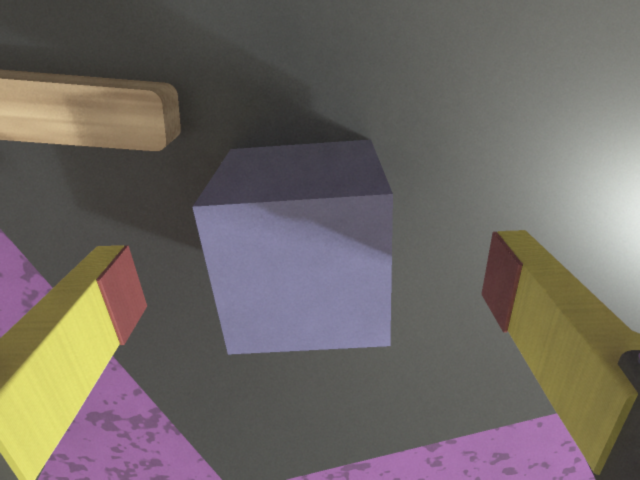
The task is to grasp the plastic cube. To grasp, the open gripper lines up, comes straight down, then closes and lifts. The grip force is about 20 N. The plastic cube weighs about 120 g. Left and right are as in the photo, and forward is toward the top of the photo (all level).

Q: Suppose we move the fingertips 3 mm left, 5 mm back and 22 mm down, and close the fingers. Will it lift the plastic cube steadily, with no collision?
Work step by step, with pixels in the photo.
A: Open fingertips: (158, 252) and (451, 241)
Their height above the table: 27 mm
Way in: clear.
The fingers overlap it by 23 mm from their tips.
Width at the pads: 50 mm
Once gripped, the pads press on it head-on.
Weight: about 120 g
Center of mass: (304, 239), 2 mm horizontally from the middle of where it's gripped
The pads can hold that.
Answer: Yes.
